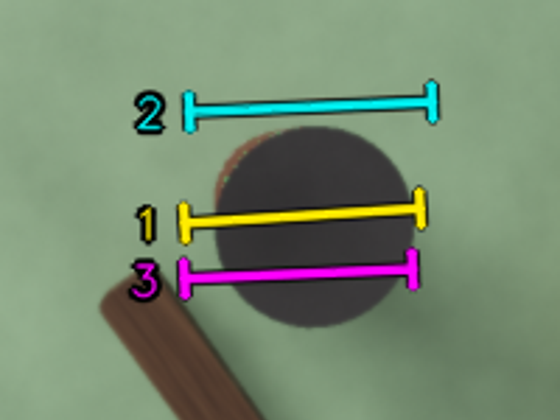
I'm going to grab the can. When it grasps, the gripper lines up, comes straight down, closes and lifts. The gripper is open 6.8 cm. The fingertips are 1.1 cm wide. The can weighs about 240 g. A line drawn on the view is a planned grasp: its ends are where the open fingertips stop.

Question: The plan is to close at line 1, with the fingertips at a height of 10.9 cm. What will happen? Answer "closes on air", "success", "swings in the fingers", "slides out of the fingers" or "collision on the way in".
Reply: success
